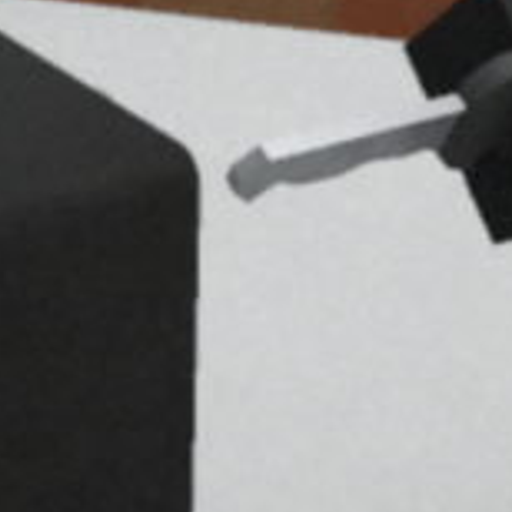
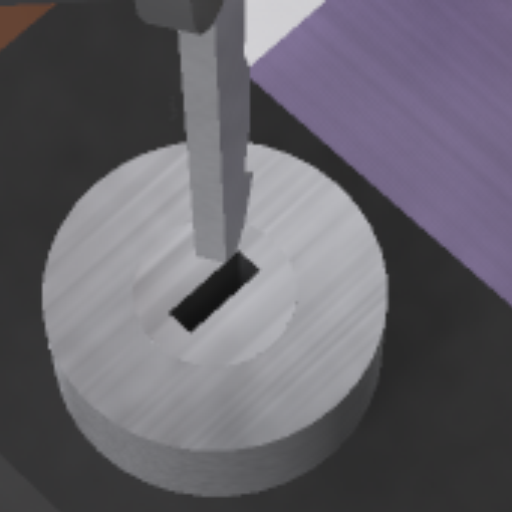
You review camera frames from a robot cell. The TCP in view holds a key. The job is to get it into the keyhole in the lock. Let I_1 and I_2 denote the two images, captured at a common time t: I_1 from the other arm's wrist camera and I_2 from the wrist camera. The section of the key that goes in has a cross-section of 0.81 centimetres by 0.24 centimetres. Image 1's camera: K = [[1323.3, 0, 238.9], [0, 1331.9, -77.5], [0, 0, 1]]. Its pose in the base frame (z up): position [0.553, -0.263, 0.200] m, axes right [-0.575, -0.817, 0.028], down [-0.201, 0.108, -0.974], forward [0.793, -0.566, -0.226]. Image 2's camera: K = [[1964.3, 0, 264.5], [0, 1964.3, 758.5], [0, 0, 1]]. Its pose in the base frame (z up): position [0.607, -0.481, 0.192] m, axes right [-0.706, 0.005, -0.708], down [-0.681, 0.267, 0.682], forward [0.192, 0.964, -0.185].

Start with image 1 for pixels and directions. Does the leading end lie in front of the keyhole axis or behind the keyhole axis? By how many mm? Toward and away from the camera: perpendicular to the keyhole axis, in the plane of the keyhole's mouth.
in front, 3.8 mm
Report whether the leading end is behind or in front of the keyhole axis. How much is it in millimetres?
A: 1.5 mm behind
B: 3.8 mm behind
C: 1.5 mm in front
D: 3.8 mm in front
D
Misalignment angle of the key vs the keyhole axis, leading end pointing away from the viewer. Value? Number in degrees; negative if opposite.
0.0
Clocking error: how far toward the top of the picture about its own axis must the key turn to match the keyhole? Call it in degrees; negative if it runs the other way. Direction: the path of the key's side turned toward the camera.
+30.1
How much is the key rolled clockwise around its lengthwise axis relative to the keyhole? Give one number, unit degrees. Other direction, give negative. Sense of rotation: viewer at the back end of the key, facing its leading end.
-30.1
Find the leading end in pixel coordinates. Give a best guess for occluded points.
(232, 179)
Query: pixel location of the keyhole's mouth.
(97, 213)
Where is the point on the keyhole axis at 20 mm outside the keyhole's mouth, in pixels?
(245, 174)
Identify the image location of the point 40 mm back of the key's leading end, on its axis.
(482, 113)
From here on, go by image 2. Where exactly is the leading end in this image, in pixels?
(225, 234)
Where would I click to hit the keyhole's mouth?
(214, 291)
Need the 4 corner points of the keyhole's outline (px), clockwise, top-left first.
(168, 313), (238, 250), (261, 270), (190, 333)
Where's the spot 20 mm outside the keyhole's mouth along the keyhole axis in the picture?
(207, 161)
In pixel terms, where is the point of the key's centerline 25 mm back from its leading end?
(216, 34)
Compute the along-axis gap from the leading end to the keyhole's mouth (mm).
15.6 mm
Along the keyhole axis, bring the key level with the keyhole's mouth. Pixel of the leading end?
(230, 329)
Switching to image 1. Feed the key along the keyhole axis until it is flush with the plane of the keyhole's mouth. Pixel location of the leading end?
(113, 211)
